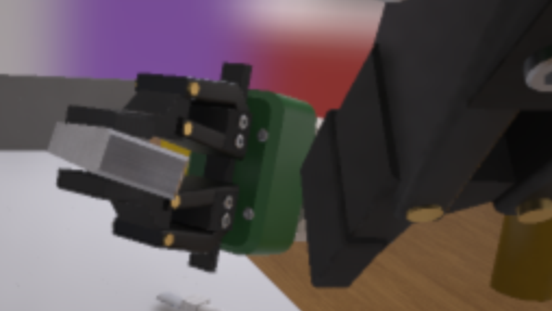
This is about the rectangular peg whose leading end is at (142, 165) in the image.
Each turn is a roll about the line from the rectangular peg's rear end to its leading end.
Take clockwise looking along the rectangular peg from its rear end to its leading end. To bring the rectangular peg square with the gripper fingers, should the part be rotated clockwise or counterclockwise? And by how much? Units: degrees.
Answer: clockwise, 10.1°

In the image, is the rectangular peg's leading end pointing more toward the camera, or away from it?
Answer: toward

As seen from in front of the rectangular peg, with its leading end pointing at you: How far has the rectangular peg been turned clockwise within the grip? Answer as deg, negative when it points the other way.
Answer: 10.1

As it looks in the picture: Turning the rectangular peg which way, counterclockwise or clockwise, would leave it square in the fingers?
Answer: counterclockwise

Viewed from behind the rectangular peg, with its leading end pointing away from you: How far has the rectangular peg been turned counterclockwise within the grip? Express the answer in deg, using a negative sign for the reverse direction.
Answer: 10.1
